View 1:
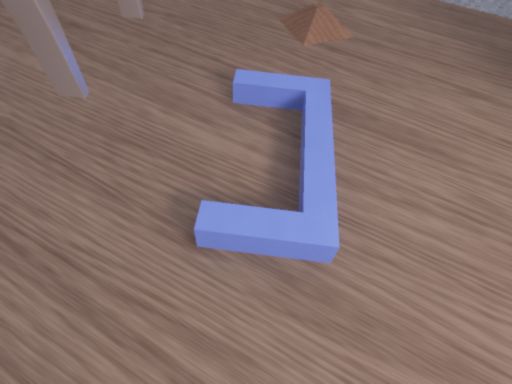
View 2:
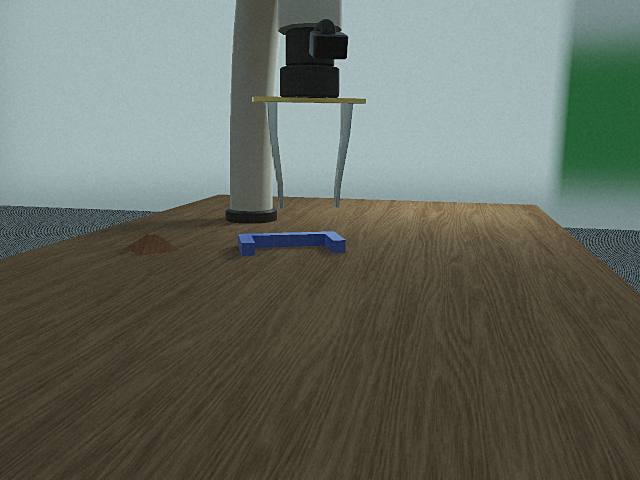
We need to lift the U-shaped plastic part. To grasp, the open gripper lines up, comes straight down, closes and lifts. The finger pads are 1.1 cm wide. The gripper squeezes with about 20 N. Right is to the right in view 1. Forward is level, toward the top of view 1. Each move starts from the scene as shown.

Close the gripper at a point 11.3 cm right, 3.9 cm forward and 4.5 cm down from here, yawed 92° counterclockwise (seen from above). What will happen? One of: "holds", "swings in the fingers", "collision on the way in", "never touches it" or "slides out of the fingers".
never touches it

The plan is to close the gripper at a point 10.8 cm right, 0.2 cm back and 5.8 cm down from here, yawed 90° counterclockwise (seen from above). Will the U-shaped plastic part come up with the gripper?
Yes

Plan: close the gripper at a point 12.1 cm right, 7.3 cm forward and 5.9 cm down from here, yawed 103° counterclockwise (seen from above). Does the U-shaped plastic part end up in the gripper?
No.

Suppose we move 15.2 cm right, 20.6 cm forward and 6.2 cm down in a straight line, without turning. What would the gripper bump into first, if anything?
The wooden pyramid

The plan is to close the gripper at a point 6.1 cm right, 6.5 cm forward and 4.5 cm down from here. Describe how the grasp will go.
The fingers miss it, and close on air.

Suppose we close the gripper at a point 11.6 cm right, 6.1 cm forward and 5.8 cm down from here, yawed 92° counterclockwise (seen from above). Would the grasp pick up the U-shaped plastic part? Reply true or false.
false

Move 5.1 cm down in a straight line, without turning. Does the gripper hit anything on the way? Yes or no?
No

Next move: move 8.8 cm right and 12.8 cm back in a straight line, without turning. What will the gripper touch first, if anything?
Nothing
